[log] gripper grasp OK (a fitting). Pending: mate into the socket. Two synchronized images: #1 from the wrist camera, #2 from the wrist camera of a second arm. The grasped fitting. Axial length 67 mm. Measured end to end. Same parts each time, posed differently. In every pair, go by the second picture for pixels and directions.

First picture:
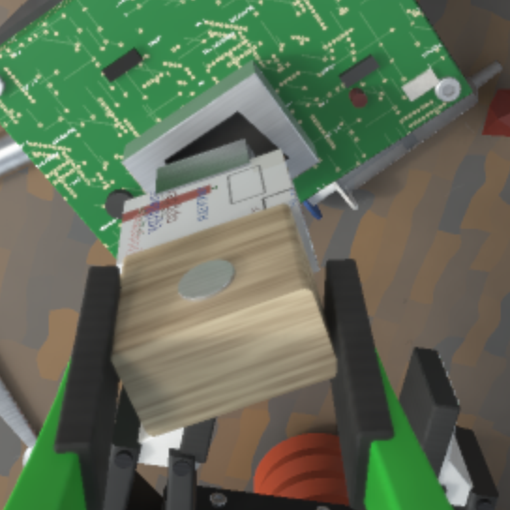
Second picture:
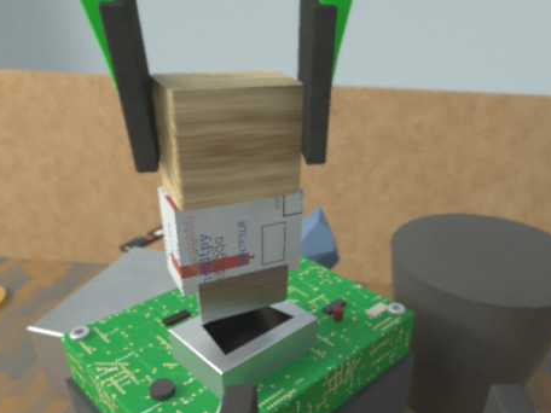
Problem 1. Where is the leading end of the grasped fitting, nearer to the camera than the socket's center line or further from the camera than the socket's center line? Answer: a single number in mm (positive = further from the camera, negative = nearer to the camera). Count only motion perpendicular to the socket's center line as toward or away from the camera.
0
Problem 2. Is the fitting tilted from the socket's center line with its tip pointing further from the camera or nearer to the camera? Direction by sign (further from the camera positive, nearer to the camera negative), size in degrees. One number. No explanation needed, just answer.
+2
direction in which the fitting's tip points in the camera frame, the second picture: [-0.07, 0.83, 0.56]

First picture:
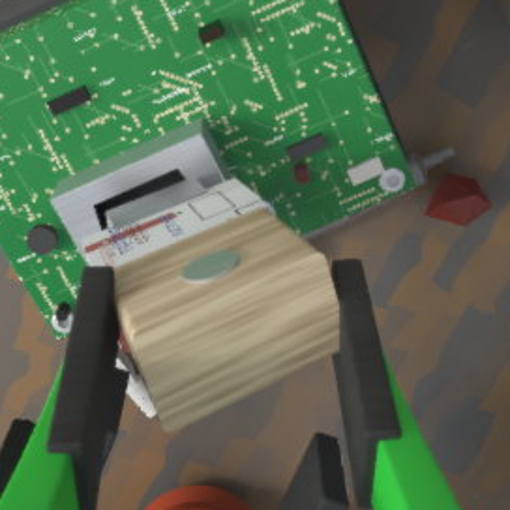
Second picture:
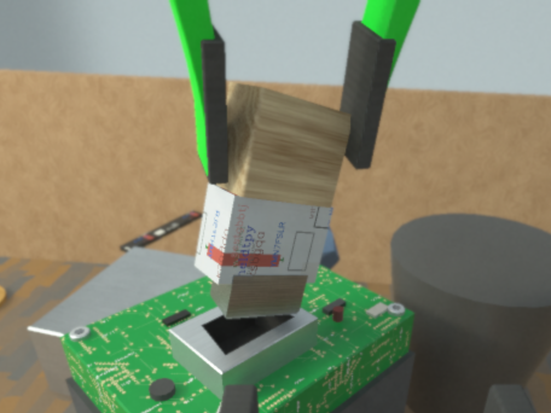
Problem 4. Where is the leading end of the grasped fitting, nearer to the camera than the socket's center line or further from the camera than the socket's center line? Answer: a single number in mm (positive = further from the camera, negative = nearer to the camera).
+1
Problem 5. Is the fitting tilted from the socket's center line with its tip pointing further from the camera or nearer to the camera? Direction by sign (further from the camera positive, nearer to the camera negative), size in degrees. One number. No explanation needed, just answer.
-12
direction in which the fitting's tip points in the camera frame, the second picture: [-0.23, 0.93, 0.29]
